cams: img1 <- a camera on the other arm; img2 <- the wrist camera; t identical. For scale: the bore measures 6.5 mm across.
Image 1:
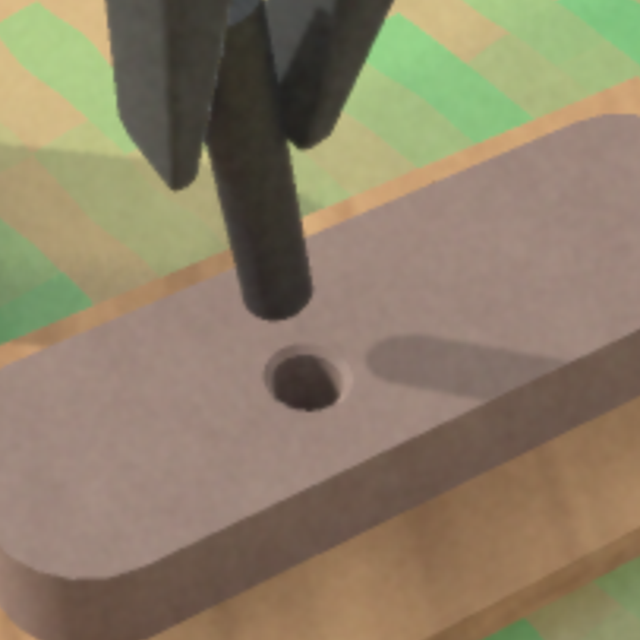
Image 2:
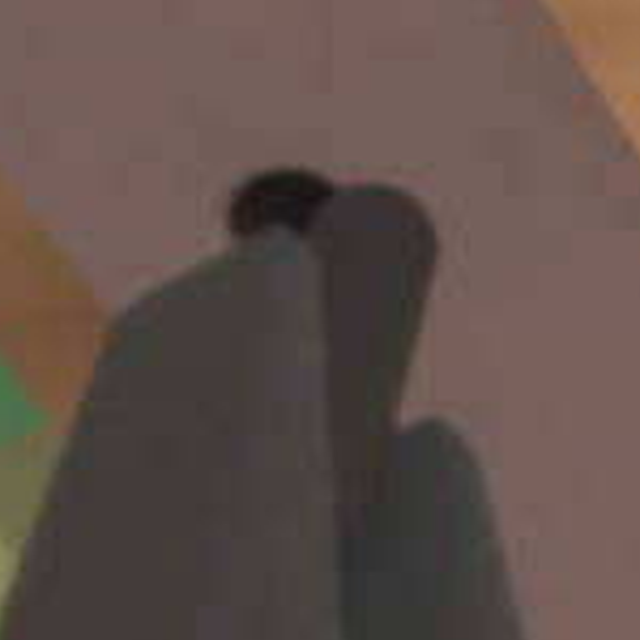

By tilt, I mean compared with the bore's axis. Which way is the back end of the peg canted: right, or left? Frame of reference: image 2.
It's canted left.

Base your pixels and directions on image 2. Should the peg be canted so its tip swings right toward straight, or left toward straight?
Left

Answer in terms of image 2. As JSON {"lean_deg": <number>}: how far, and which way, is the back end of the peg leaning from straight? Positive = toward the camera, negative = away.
{"lean_deg": 10.7}

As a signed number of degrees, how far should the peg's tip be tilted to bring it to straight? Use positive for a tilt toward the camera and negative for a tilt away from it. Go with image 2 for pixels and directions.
+10.7°

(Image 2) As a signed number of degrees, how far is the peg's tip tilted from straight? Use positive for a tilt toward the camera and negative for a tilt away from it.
-10.7°

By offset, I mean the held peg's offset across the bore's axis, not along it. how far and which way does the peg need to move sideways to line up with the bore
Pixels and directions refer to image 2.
3.9 mm left

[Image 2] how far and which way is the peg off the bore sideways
3.9 mm right

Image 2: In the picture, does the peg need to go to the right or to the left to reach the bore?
It needs to go to the left.

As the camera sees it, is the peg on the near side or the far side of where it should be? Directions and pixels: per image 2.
the near side
